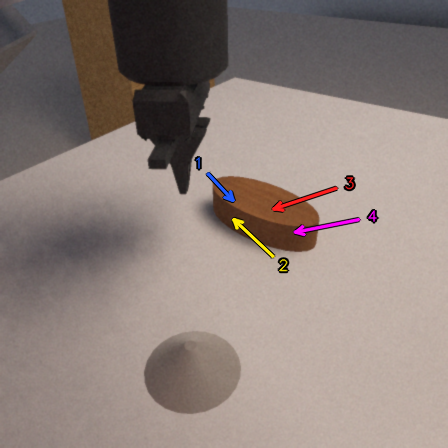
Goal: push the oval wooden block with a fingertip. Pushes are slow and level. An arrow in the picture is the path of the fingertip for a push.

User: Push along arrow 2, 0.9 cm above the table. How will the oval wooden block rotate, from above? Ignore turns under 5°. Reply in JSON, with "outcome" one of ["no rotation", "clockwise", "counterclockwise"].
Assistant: {"outcome": "clockwise"}
